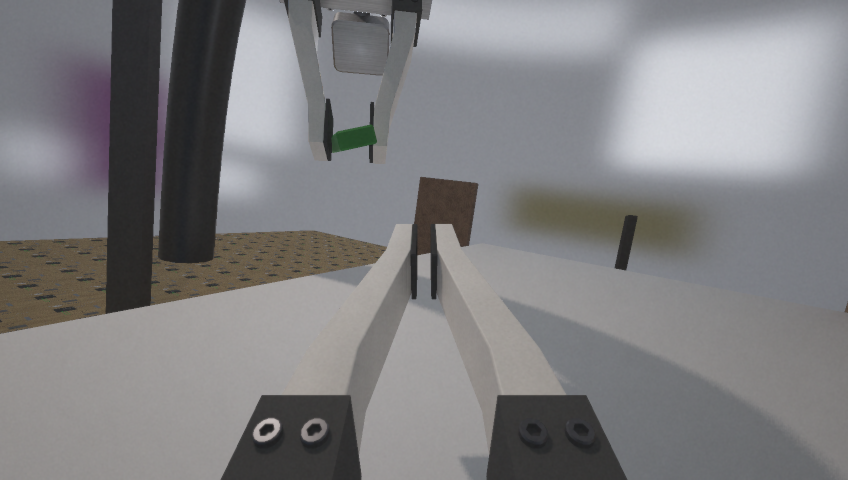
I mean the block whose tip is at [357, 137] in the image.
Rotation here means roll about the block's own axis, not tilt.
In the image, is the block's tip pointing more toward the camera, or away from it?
Toward
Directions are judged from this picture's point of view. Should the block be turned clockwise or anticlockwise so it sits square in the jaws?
Clockwise
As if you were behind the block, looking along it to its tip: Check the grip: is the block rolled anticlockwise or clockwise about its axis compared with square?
Clockwise
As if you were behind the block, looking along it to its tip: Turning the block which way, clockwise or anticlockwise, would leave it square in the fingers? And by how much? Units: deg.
16° anticlockwise
